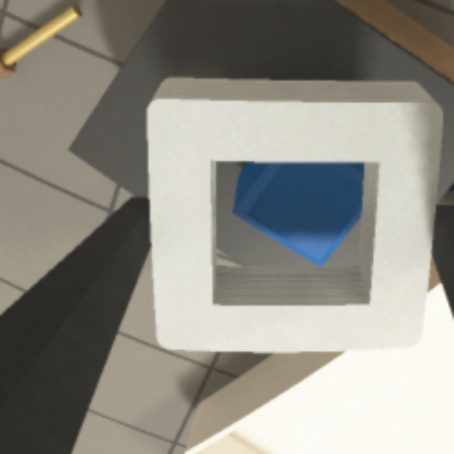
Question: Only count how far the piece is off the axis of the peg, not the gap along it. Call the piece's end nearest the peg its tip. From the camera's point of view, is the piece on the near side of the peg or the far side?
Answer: The near side.

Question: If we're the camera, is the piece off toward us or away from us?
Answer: toward us

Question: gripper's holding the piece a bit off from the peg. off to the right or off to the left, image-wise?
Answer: to the left

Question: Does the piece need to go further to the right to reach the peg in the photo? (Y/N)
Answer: Y

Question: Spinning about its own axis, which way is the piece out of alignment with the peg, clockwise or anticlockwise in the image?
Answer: It's out anticlockwise.

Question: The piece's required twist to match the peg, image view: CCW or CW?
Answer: CW

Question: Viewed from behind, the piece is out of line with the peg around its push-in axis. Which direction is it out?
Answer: Counterclockwise
